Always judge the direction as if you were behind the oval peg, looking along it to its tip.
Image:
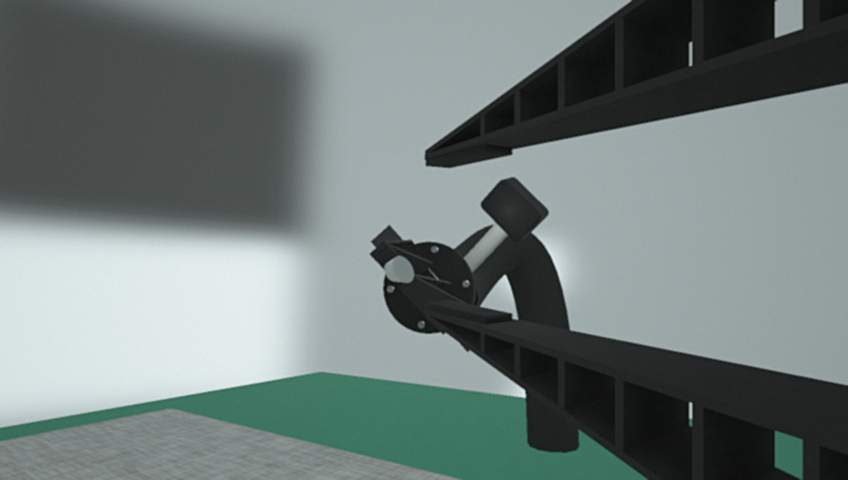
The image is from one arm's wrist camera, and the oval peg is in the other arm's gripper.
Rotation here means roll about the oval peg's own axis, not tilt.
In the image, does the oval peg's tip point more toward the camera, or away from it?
Toward
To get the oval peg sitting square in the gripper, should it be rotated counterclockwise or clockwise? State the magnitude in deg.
Clockwise, 11°
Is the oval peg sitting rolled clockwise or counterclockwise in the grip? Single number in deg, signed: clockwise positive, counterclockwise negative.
-11
